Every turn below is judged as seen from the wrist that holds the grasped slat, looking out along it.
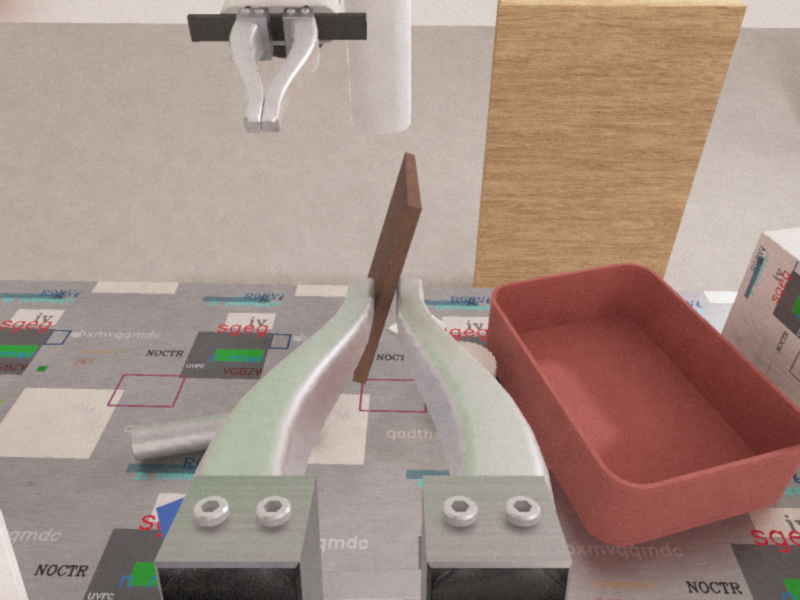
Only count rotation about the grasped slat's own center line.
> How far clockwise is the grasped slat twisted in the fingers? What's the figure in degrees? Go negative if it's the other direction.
17
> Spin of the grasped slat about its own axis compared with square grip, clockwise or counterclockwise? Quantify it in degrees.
17° clockwise
